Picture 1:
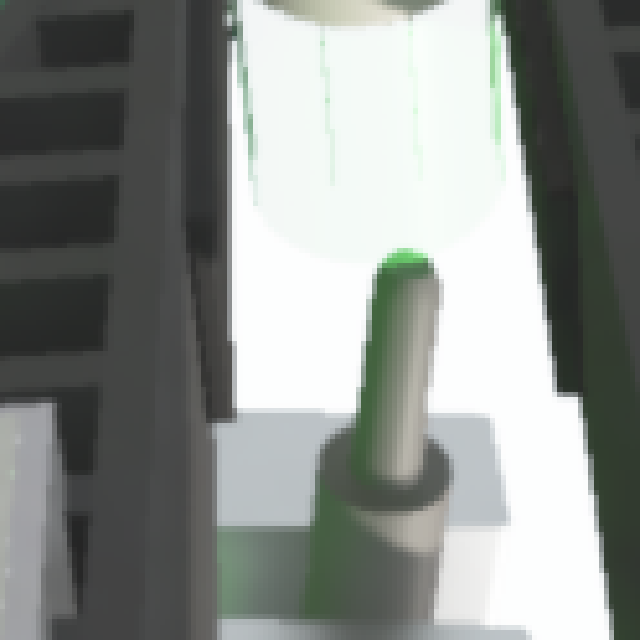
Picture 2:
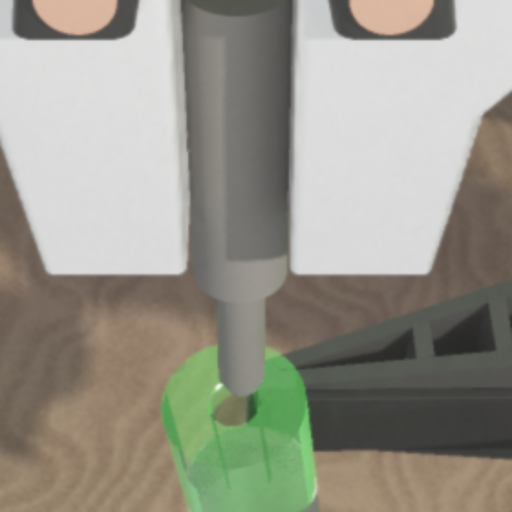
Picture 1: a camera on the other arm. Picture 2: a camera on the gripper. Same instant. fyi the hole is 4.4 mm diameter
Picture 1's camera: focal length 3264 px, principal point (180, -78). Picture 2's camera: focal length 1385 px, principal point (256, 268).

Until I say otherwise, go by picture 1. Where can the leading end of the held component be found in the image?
(409, 263)

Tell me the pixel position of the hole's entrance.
(377, 176)

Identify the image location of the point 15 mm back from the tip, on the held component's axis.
(382, 485)

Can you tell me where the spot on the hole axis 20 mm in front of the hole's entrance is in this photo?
(398, 449)

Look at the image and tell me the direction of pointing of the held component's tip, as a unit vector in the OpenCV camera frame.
[0.06, -0.84, -0.54]

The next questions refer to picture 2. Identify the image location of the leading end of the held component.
(241, 384)

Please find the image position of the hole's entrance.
(233, 403)

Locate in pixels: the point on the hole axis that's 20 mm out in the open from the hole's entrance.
(206, 268)

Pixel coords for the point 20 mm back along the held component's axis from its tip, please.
(239, 208)

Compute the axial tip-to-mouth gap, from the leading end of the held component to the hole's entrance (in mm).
5.1

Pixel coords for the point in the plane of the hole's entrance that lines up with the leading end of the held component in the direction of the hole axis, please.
(247, 415)

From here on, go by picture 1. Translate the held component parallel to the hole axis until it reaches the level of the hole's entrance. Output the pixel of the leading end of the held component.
(404, 190)

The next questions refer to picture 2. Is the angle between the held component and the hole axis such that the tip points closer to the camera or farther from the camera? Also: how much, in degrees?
8° closer

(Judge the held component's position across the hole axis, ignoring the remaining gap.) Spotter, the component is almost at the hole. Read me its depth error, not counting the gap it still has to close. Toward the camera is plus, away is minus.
+1.4 mm

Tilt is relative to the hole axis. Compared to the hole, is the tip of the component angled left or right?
Left.

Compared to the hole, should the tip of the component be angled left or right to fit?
Right.
